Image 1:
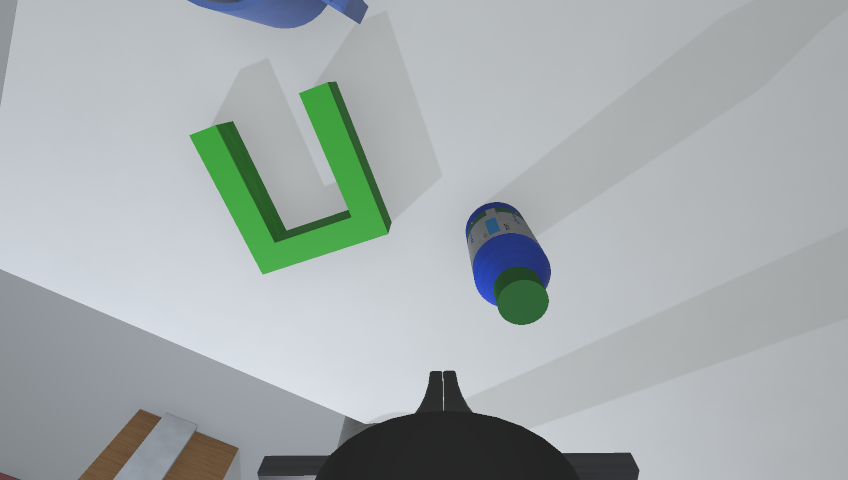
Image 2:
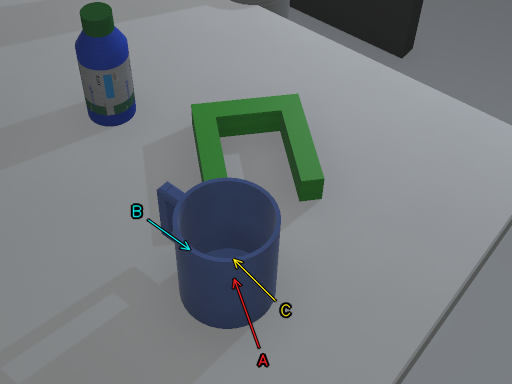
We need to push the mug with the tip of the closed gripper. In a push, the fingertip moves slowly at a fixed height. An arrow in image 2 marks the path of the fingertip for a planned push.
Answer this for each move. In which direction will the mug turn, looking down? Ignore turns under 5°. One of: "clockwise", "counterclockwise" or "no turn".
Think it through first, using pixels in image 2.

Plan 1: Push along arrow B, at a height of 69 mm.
Center of mass: [221, 255]
Path: [148, 220] to [189, 249]
Looking along the push, its line passes 28 mm right of the center of mass.
Pushing on the right turns it counterclockwise.
Answer: counterclockwise
